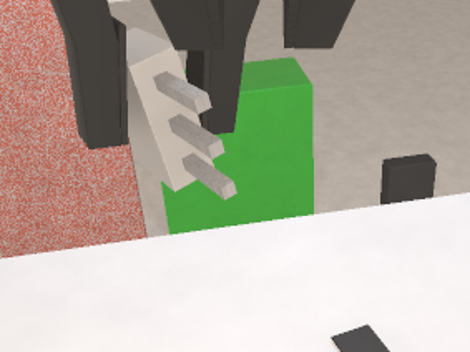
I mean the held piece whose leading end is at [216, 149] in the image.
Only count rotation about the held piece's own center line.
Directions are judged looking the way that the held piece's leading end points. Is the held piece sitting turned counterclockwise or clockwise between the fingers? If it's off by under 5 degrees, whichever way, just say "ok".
Clockwise
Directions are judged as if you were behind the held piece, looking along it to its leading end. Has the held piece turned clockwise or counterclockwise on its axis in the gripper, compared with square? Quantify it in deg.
19 degrees clockwise
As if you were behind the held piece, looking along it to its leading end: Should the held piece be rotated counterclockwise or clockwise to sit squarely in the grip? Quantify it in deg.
19 degrees counterclockwise
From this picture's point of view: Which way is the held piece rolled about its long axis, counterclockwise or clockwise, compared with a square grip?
Counterclockwise
